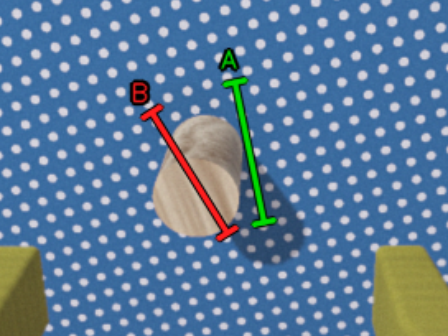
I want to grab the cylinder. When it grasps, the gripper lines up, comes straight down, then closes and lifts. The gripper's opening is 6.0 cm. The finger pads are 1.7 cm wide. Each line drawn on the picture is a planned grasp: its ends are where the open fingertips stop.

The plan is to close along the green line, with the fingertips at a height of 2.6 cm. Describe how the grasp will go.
A finger catches its edge, and pushes it aside.
